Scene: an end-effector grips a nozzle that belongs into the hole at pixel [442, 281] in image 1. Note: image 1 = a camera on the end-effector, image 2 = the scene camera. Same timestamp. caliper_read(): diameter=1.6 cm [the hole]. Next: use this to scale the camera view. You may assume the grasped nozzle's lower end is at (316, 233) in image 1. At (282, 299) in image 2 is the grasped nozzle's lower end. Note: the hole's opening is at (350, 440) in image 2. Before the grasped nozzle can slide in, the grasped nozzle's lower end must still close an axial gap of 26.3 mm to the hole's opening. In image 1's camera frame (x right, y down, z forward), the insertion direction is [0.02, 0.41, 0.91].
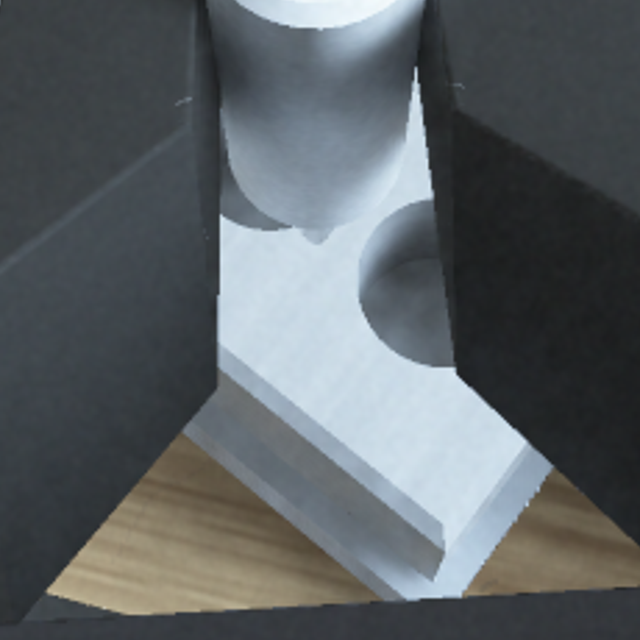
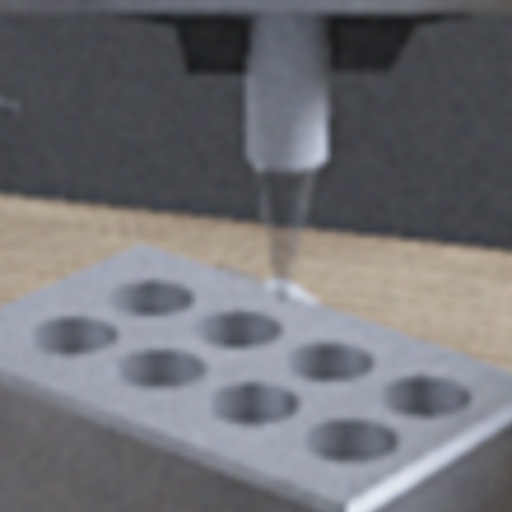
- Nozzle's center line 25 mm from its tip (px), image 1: (316, 141)
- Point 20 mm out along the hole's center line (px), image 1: (453, 226)
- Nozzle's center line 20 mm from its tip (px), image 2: (285, 182)
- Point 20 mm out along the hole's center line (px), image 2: (353, 329)
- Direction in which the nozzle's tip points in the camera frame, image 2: [-0.06, 0.93, 0.37]
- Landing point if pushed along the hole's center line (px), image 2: (279, 446)
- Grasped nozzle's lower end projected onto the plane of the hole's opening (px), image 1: (319, 305)
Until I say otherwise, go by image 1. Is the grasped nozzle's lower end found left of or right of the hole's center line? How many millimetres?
11.5 mm left
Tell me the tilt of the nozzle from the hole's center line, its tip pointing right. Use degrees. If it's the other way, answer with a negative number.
-1
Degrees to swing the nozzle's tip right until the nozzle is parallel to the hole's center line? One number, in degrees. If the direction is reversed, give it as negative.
1
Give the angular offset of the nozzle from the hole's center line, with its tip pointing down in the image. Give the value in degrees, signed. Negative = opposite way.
0
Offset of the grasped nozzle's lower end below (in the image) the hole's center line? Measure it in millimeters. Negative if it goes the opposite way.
2.2
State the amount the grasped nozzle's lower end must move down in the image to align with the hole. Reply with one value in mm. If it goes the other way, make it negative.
-2.2
